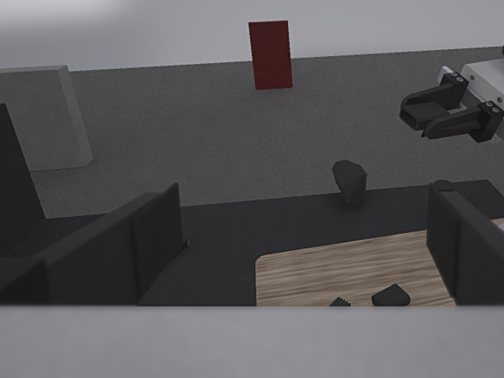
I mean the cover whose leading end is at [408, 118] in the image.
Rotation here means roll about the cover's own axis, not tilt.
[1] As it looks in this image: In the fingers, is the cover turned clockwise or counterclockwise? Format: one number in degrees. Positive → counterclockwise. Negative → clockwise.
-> 11
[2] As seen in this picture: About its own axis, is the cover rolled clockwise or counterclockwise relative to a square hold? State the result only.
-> counterclockwise
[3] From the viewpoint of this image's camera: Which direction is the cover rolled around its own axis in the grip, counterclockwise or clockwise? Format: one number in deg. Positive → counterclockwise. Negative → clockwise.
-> 11
